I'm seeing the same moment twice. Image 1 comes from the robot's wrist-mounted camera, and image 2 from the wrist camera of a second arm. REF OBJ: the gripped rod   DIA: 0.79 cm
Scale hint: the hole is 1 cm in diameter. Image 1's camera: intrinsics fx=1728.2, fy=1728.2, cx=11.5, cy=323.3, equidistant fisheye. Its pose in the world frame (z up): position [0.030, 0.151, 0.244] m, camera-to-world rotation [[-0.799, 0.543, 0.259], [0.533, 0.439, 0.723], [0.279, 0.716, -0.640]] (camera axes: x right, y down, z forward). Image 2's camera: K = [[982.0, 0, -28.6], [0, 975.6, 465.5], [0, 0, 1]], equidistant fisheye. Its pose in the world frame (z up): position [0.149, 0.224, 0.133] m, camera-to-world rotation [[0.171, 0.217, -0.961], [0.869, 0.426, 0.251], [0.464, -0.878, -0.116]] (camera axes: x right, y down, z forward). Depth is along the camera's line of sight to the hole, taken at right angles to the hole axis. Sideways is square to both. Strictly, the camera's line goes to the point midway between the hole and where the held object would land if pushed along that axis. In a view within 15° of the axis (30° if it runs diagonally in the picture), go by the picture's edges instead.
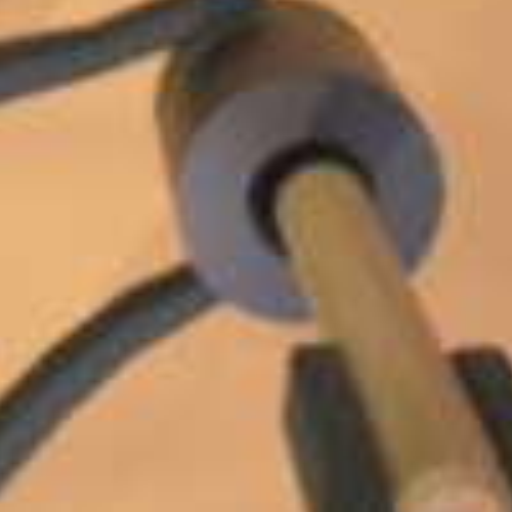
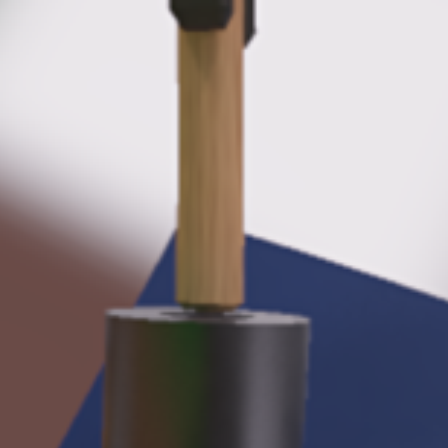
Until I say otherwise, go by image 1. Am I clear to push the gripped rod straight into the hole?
Yes. It's lined up and straight, so guide it straight in.
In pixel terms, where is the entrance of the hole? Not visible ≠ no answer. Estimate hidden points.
(311, 201)
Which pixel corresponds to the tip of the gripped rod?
(319, 203)
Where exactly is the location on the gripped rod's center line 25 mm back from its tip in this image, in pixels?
(372, 324)
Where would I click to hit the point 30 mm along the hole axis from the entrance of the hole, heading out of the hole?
(375, 352)
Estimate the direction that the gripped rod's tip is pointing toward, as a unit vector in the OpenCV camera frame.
[0.01, -0.42, 0.91]
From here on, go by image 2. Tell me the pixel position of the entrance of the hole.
(207, 314)
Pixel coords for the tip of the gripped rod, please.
(208, 310)
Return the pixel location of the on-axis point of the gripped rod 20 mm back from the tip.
(210, 142)
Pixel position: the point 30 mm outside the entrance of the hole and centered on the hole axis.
(209, 62)
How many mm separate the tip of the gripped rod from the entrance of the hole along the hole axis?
0.5 mm
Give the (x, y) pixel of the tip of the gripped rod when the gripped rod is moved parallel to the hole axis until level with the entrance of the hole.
(208, 314)
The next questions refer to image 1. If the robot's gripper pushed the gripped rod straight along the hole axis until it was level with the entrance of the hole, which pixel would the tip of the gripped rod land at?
(318, 201)
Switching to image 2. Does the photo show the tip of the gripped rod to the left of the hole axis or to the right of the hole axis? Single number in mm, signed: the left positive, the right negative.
-0.1
